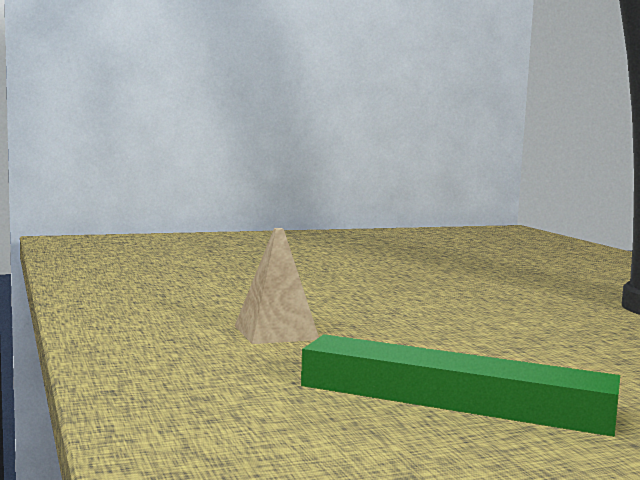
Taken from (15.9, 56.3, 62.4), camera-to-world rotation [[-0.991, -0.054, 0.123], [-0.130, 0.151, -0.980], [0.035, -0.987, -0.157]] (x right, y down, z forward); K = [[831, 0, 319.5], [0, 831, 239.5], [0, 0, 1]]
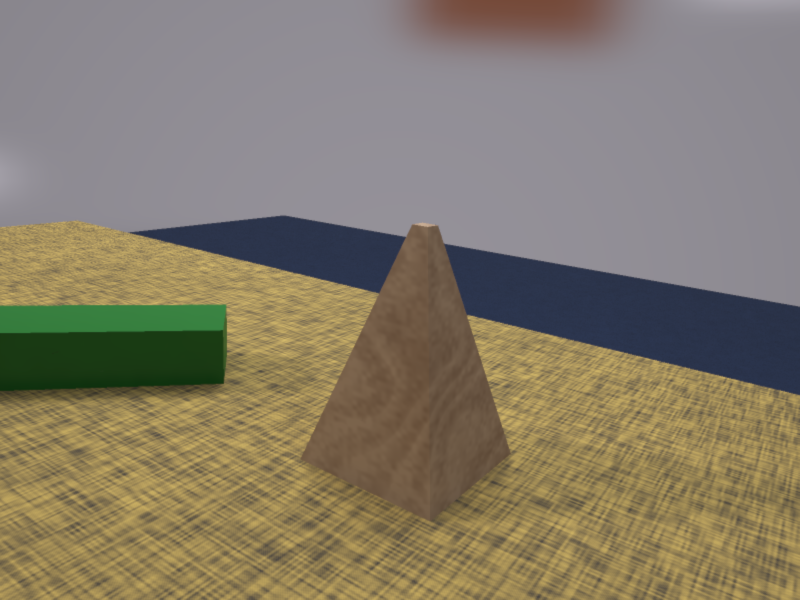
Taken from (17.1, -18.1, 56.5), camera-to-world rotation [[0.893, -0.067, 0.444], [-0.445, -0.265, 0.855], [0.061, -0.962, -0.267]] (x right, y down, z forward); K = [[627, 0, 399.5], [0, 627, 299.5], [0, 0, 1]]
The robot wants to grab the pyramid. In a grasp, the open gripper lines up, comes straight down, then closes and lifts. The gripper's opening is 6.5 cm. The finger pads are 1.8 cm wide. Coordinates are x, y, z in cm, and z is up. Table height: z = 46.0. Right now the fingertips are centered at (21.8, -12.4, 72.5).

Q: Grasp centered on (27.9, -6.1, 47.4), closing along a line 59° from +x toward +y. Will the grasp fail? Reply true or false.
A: true
